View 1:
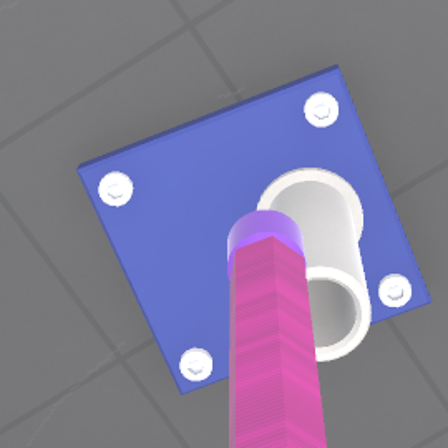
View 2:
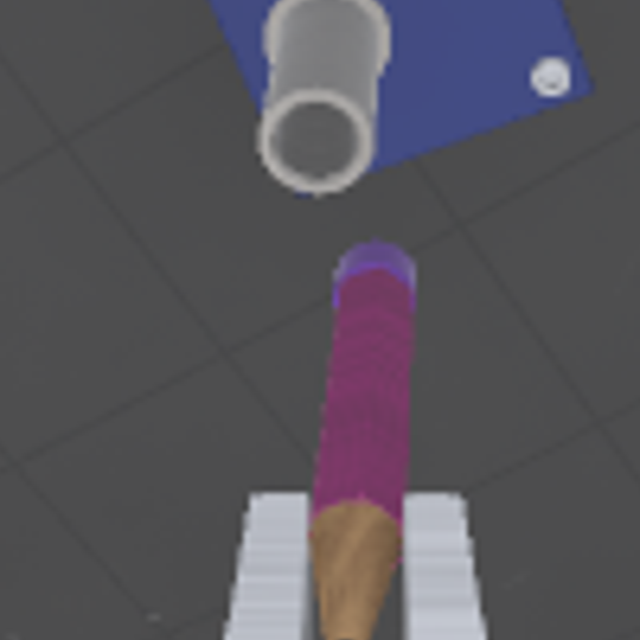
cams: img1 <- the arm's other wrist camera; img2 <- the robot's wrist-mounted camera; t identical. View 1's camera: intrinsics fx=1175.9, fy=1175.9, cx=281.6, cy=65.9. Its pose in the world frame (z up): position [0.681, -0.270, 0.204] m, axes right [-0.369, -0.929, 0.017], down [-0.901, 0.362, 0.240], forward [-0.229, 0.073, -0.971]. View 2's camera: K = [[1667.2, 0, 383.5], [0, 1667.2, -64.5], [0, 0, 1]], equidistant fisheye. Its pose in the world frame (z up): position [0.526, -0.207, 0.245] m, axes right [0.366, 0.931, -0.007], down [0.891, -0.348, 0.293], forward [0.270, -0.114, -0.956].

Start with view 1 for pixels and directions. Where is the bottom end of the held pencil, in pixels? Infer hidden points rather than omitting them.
(265, 240)

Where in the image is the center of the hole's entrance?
(319, 315)

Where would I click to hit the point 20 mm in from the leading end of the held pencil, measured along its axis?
(269, 315)

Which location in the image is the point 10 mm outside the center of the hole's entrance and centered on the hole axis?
(323, 347)

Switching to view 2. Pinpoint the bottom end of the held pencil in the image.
(376, 274)

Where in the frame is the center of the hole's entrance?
(316, 142)

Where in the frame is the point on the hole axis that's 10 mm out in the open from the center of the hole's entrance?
(313, 175)

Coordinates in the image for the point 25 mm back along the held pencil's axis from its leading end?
(369, 361)

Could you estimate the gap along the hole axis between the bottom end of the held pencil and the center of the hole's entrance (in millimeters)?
8 mm

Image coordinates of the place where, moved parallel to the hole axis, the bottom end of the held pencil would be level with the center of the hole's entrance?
(377, 245)

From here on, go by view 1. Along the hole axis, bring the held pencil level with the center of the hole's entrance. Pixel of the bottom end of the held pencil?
(264, 219)

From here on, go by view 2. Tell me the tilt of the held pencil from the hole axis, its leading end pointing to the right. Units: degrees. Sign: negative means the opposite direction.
2

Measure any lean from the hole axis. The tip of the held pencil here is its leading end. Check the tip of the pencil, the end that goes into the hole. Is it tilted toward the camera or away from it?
Away from it

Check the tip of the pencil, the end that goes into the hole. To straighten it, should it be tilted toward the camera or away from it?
Toward the camera

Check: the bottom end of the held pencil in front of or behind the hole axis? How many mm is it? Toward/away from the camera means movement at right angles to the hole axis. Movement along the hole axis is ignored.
Behind, 15 mm

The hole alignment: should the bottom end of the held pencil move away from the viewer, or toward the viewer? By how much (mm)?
Toward, 15 mm

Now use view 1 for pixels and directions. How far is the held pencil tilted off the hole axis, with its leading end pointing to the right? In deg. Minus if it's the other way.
-1

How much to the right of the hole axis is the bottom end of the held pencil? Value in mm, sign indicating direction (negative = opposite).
-7

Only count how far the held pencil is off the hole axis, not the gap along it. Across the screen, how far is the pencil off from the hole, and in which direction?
7 mm to the left
